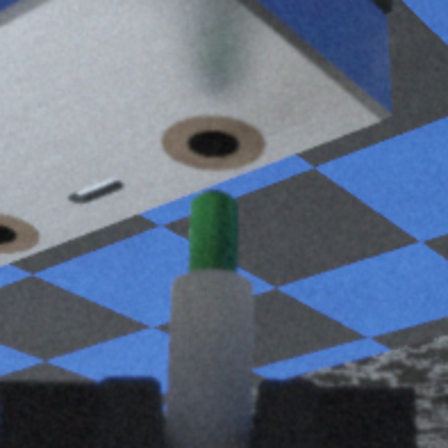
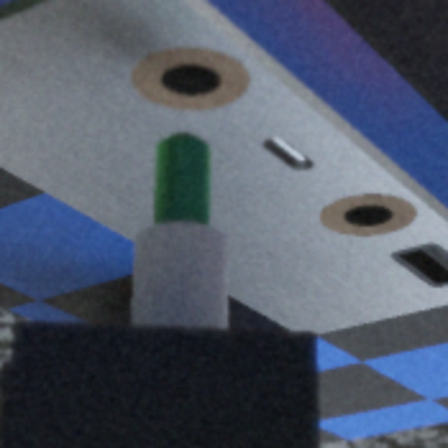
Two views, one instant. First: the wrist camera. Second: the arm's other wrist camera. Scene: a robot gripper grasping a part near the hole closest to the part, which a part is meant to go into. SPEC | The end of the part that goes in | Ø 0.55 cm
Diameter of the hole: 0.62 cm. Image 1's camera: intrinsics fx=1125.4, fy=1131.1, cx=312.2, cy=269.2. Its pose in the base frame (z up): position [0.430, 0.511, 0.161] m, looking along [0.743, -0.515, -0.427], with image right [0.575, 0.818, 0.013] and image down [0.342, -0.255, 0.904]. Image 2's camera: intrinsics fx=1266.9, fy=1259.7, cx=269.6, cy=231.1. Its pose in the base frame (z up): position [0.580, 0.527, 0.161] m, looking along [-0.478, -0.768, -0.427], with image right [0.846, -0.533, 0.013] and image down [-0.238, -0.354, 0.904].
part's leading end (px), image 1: (214, 198)
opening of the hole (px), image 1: (213, 144)
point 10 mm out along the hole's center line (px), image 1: (211, 220)
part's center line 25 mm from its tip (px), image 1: (209, 410)
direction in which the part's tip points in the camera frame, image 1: [-0.01, -0.90, 0.43]
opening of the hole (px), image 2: (190, 80)
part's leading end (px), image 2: (183, 142)
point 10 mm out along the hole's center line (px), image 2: (189, 166)
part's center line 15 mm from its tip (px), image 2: (180, 280)
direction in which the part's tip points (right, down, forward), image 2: [-0.01, -0.90, 0.43]
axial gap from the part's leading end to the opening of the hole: 7.5 mm
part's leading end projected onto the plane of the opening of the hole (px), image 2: (184, 78)
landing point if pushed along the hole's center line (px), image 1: (216, 141)
